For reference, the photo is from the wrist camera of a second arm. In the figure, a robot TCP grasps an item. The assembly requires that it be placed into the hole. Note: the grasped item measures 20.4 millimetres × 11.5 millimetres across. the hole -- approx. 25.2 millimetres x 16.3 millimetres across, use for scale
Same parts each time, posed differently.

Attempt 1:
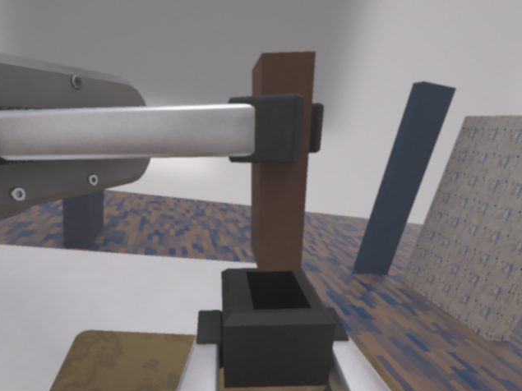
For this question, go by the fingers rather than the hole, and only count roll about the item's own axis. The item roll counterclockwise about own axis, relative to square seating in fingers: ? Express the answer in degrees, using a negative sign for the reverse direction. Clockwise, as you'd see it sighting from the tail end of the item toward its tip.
25.2
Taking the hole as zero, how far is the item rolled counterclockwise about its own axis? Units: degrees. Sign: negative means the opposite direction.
0.0
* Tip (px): (273, 256)
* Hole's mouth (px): (274, 287)
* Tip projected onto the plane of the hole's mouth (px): (271, 290)

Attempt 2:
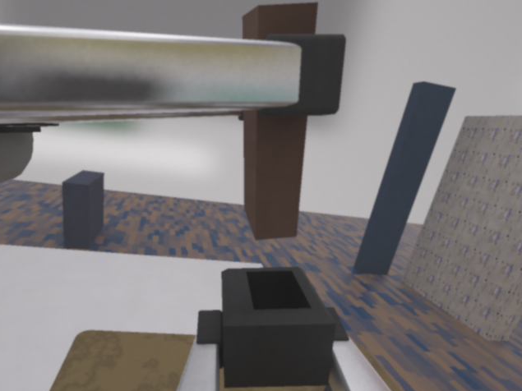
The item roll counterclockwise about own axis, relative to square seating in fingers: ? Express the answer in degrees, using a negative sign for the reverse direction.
-0.2
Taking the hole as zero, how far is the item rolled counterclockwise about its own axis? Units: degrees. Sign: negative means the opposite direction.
4.0
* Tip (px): (267, 221)
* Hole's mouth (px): (274, 287)
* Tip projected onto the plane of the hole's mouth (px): (265, 284)

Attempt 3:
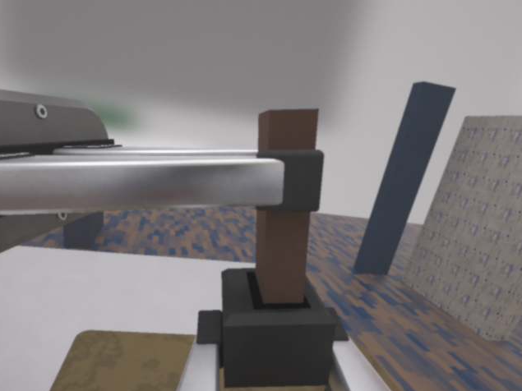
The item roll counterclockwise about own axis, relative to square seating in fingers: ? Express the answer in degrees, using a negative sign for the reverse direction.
11.4
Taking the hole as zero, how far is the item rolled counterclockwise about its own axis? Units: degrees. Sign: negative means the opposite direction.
0.0
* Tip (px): (276, 286)
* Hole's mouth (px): (274, 287)
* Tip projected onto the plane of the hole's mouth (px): (276, 286)

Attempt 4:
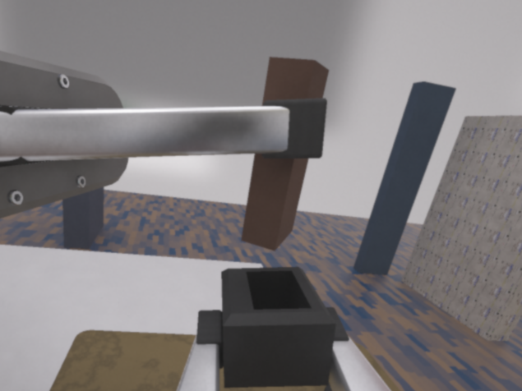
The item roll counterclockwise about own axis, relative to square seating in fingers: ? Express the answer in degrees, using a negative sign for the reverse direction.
-13.4
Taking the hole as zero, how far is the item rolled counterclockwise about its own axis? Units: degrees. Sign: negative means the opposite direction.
-27.3
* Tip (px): (268, 235)
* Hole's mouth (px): (274, 287)
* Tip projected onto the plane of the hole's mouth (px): (266, 270)

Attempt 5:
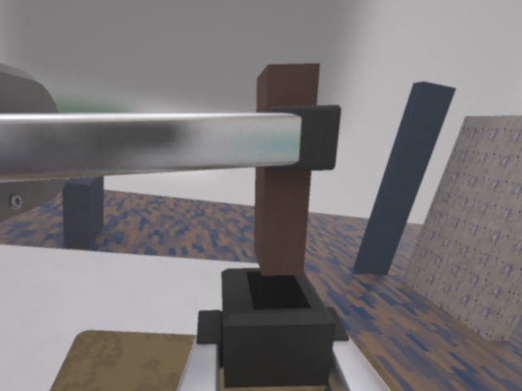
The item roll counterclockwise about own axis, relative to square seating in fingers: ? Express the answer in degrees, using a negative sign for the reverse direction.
0.0
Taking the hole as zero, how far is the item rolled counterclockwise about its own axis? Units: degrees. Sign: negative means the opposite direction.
0.0
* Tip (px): (276, 260)
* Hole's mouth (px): (274, 287)
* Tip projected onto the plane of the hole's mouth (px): (274, 287)

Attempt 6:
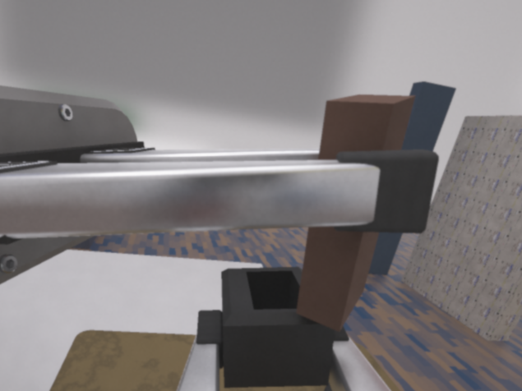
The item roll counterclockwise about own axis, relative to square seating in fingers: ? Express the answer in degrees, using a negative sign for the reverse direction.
-22.9
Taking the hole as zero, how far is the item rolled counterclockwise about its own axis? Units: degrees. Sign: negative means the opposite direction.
-38.0
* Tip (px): (331, 301)
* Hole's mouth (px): (274, 287)
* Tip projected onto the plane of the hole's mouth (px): (330, 307)

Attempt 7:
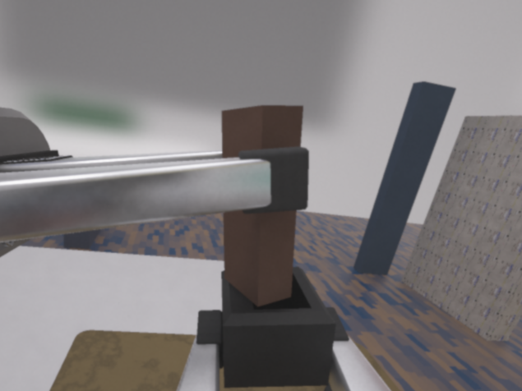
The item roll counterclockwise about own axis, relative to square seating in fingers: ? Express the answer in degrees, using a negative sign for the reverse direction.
25.9
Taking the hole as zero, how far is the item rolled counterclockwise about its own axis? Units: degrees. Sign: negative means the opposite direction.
25.9
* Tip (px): (255, 286)
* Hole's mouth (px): (274, 287)
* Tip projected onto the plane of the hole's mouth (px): (255, 289)

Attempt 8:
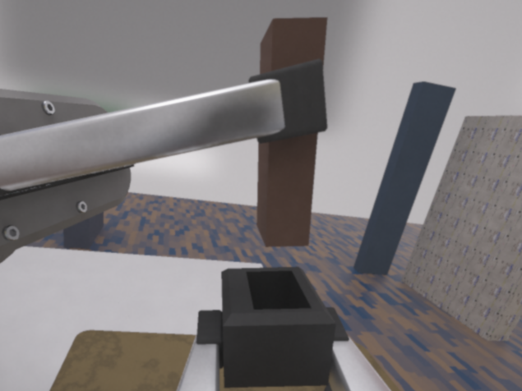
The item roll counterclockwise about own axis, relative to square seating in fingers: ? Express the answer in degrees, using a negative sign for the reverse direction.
15.1
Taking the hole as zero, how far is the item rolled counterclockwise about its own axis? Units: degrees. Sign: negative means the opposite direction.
0.0
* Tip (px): (280, 234)
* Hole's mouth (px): (274, 287)
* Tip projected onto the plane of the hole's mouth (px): (277, 287)
